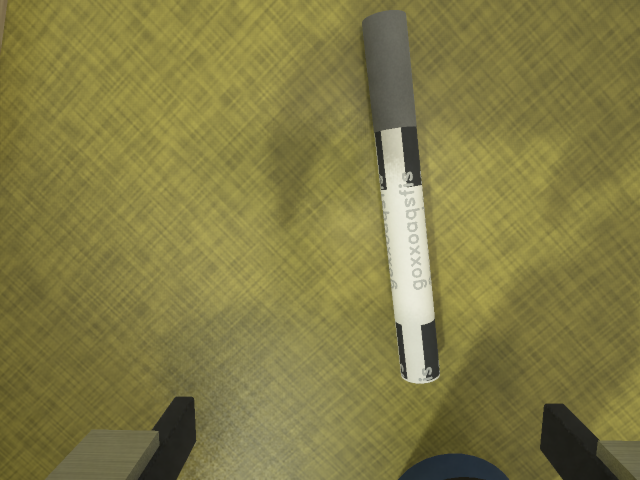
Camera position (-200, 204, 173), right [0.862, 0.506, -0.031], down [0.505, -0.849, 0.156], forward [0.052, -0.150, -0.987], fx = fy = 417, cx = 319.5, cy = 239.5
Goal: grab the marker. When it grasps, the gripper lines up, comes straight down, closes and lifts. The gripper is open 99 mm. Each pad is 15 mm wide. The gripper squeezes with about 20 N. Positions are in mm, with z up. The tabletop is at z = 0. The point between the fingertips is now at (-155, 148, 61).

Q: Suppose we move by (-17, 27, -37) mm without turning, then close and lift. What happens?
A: The fingers miss it, and close on air.

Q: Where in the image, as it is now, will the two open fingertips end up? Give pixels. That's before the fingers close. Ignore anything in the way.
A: (223, 280) and (494, 283)

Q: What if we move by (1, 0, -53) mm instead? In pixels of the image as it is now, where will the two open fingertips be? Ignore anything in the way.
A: (239, 345) and (478, 348)

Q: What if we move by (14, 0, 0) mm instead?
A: (239, 442) and (580, 449)
